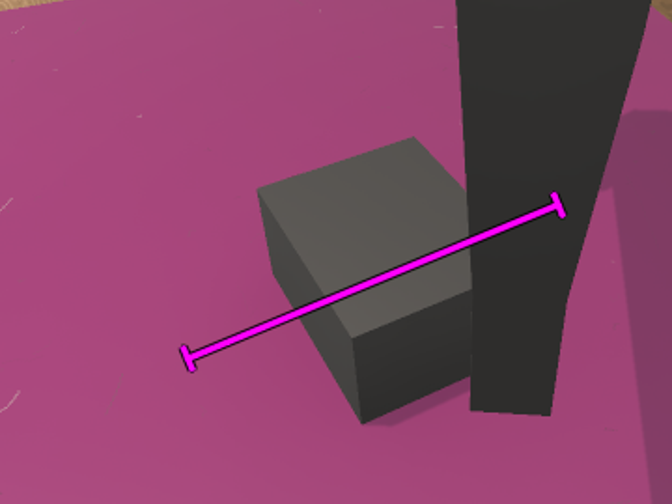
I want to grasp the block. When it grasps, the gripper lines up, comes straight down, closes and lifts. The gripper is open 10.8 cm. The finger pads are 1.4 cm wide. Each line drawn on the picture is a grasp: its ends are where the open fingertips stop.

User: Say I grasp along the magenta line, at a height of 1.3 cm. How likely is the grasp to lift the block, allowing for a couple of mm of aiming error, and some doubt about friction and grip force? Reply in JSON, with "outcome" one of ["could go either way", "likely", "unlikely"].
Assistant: {"outcome": "likely"}
